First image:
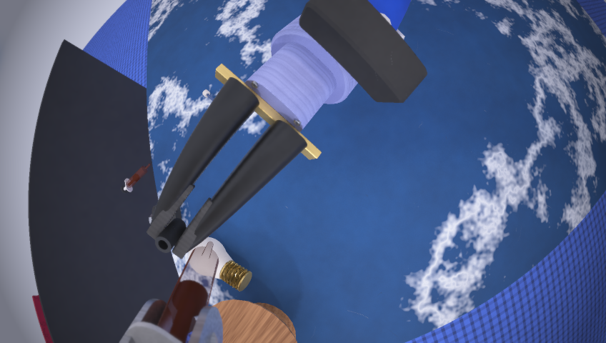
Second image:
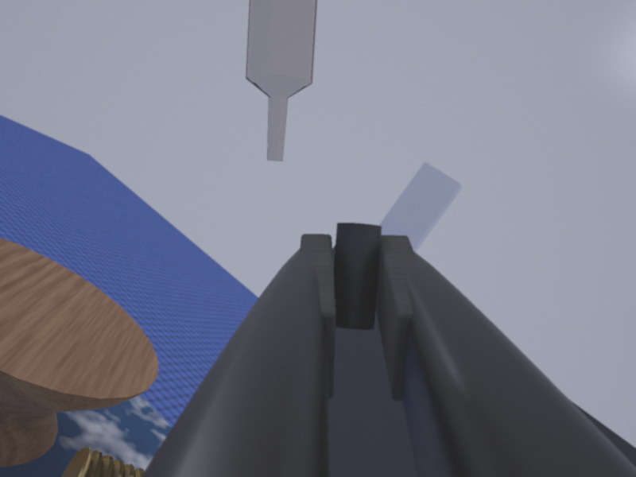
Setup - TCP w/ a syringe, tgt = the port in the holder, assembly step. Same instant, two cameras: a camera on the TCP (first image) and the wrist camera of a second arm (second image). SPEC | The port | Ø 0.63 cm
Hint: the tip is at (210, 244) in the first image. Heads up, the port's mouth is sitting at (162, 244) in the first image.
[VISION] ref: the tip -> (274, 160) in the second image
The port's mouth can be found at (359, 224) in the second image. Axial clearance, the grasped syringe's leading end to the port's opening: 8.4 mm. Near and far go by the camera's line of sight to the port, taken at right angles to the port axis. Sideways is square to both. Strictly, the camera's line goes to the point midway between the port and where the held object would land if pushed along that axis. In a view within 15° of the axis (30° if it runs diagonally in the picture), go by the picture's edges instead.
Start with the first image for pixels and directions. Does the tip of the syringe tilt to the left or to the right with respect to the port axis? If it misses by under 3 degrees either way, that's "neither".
neither
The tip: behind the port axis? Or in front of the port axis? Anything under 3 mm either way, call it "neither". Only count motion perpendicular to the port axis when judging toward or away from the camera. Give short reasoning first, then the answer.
The first image: tip at (210, 244), port at (162, 244)
The second image: tip at (274, 160), port at (359, 224)
Let g be the gap along the axis, d the offset away from the first image's camera, and s the offset to the right in the first image
s ≈ 20.0 mm
In the first image it looks -15.4 mm out along the axis: 0.7 g + 0.71 d - 0.07 s = -15.4
In the second image it looks 10.8 mm out along the axis: 1.0 g - 0.08 d + 0.01 s = 10.8
Solving: g = 8.4 mm, d = -28.0 mm
Final answer: in front
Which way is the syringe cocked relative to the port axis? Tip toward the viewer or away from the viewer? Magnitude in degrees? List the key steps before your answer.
If it were straight, the syringe would be seen about 37° from end-on
It's seen about 29° from end-on
Its back end leans 37 - 29 = 8° toward the viewer, so its tip points away from the viewer
Final answer: 8 degrees away
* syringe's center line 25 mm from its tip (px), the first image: (199, 272)
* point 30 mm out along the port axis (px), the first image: (137, 277)
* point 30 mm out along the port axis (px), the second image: (368, 100)
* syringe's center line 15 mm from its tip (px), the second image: (279, 78)
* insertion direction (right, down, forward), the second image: [-0.08, 1.00, -0.05]
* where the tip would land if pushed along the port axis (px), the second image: (271, 205)
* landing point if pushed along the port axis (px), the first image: (215, 235)
